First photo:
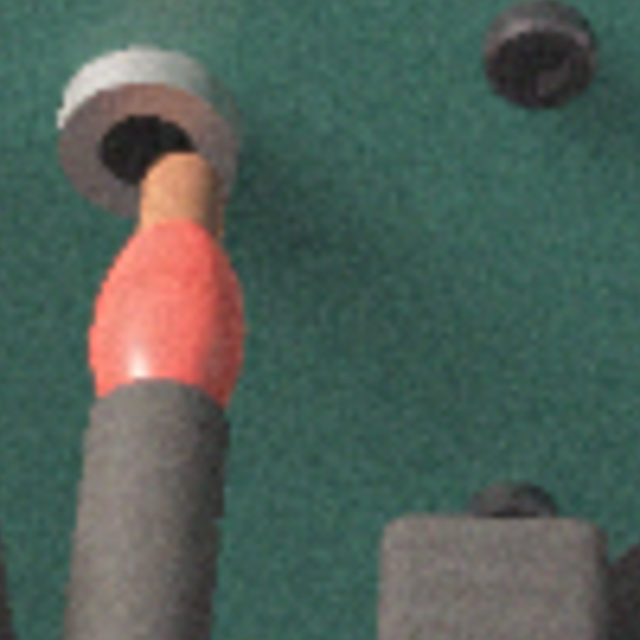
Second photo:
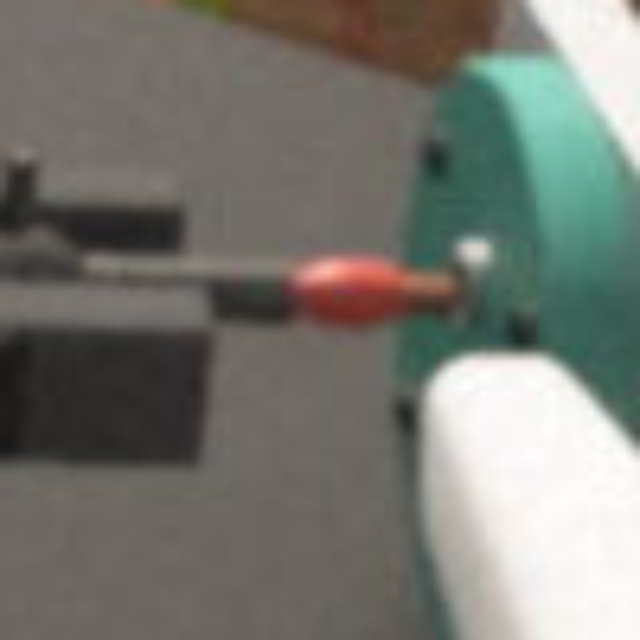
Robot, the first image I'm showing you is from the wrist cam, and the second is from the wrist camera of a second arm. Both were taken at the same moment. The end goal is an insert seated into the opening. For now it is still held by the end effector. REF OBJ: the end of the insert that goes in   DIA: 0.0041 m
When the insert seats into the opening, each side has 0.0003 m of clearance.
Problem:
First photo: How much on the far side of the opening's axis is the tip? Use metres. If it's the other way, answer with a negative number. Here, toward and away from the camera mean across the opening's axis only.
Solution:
0.0006
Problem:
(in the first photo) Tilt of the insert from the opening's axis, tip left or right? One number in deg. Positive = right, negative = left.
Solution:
1.2
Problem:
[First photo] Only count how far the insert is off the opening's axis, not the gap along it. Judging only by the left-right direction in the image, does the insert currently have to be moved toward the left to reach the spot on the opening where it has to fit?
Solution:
Yes
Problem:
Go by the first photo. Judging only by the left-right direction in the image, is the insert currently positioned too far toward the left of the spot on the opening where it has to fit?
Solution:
No
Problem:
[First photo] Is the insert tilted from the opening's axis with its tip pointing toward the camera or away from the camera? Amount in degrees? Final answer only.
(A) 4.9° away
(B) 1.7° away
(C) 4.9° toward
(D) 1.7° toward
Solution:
B
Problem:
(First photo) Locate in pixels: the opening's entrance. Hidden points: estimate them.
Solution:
(148, 153)
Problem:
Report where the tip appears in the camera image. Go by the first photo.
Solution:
(186, 180)
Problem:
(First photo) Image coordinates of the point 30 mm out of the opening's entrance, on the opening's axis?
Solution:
(107, 623)
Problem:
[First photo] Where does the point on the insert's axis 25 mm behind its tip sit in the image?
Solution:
(146, 553)
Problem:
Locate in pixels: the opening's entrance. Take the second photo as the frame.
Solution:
(458, 283)
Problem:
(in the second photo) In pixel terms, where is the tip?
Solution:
(452, 299)
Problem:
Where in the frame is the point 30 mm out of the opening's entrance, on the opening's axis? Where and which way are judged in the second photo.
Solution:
(176, 285)
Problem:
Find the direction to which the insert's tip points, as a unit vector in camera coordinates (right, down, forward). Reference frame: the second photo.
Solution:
[0.99, 0.03, 0.11]
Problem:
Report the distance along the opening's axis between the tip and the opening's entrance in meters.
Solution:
0.0009 m
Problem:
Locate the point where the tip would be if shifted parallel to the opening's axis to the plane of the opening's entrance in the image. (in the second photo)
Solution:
(461, 299)
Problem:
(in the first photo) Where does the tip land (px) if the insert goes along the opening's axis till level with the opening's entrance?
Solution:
(187, 166)
